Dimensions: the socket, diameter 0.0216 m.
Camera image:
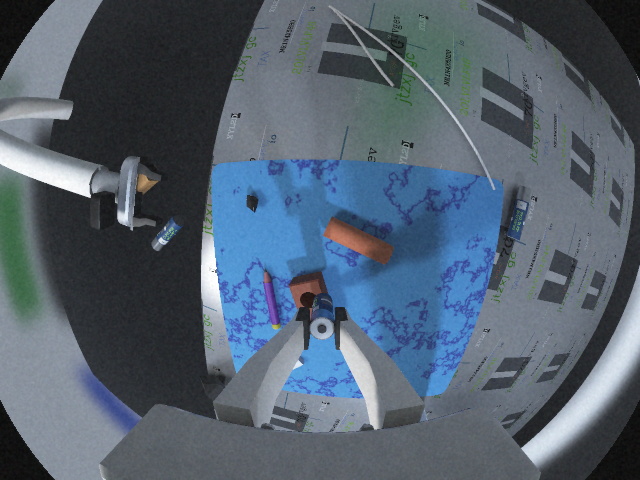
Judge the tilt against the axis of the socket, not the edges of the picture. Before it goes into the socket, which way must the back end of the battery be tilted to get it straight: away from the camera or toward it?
The back end must be tilted 11° away from the camera.

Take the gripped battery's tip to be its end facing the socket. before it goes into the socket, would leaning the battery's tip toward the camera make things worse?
no

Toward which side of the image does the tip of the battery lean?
Left

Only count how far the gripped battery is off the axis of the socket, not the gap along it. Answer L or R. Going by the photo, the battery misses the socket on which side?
R

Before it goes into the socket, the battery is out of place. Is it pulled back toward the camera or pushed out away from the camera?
Pulled back

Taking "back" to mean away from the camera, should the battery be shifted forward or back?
back
